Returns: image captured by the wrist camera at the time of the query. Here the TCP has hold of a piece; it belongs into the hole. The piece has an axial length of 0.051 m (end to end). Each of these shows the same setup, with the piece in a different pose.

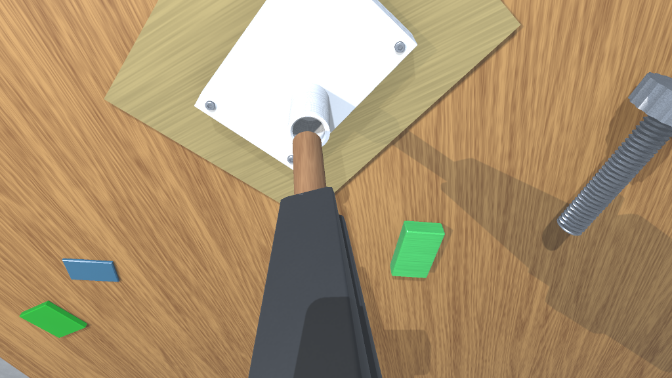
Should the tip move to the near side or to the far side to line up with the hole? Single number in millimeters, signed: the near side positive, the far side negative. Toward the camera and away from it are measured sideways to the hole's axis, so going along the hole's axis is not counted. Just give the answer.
0.2
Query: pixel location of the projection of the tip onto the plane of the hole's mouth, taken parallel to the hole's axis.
[307, 132]
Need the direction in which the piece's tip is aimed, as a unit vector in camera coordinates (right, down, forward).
[-0.10, -0.72, 0.69]

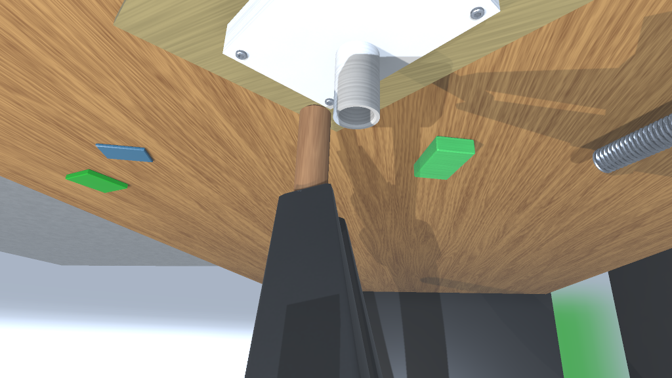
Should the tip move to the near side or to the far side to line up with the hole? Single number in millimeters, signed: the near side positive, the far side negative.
-3.3
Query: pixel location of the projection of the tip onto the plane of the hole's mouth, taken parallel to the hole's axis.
[315, 111]
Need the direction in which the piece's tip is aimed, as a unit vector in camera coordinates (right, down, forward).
[0.03, -0.93, 0.36]

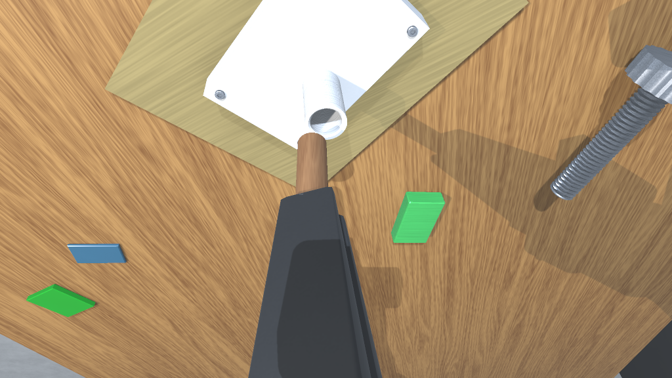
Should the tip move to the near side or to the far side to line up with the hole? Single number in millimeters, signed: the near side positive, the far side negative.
1.4
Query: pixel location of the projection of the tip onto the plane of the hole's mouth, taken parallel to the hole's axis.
[310, 127]
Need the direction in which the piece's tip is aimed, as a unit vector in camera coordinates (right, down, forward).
[-0.04, -0.71, 0.70]

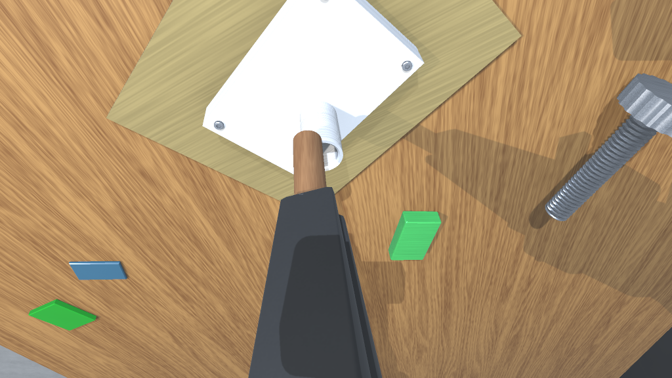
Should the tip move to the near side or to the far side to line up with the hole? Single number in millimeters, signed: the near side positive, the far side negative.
-12.0
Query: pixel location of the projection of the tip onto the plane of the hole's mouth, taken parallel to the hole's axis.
[306, 135]
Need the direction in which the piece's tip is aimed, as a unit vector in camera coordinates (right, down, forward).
[-0.09, -0.73, 0.68]

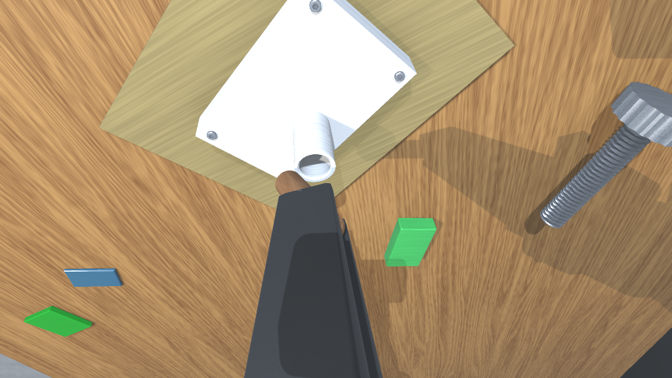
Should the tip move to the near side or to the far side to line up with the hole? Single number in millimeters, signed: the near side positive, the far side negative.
3.6
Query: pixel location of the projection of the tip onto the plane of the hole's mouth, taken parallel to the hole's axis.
[288, 174]
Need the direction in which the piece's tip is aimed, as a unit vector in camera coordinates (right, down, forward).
[-0.35, -0.30, 0.89]

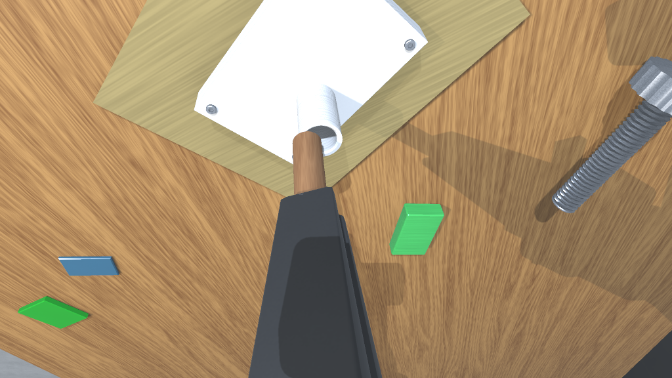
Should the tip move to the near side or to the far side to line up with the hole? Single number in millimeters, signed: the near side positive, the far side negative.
-0.4
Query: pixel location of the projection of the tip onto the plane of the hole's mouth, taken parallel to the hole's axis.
[306, 140]
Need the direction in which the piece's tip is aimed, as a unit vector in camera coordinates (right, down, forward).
[-0.10, -0.72, 0.69]

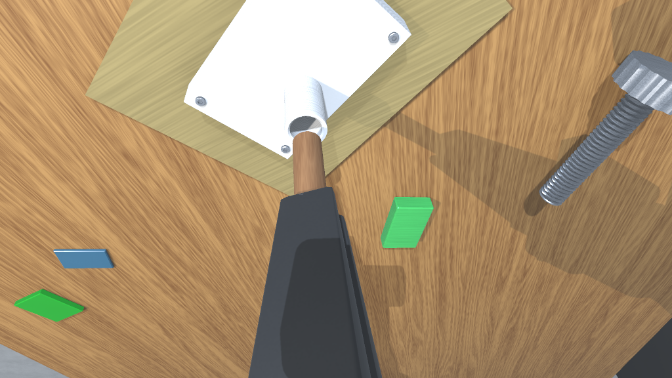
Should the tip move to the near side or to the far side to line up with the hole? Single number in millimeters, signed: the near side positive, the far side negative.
0.0
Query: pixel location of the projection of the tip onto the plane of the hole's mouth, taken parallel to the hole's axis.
[306, 130]
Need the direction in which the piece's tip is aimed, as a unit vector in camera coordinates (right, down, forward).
[-0.10, -0.72, 0.69]
